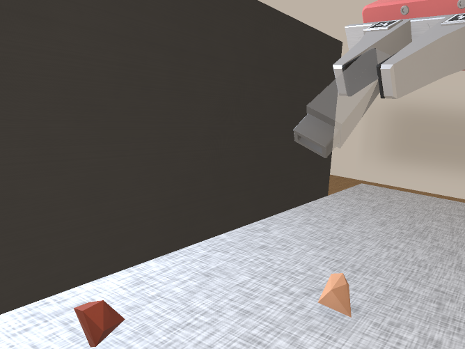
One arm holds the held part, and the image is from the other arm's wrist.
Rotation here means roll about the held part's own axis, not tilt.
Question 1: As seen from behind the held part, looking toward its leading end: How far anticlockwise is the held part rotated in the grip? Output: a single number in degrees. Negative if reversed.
26
